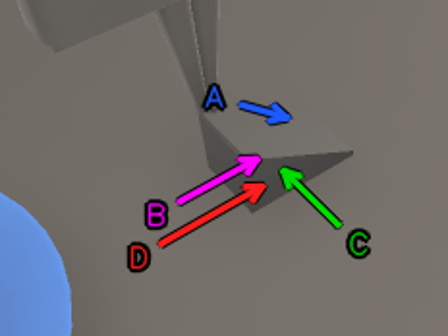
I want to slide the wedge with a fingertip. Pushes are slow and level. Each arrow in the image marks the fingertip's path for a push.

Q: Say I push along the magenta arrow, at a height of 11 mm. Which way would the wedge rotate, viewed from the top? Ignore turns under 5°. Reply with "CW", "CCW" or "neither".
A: neither
